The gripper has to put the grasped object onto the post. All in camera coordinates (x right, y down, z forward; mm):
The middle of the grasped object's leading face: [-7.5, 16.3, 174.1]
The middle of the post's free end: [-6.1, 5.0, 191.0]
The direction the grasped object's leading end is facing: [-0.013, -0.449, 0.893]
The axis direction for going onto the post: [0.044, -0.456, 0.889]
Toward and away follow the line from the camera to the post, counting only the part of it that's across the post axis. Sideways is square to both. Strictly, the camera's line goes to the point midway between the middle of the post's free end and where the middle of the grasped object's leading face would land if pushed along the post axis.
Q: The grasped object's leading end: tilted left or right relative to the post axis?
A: Left
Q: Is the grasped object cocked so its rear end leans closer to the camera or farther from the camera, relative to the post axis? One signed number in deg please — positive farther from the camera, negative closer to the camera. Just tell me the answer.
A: -1
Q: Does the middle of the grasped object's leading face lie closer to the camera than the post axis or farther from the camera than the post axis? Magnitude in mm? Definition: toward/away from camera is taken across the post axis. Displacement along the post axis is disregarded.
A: 2.4 mm farther
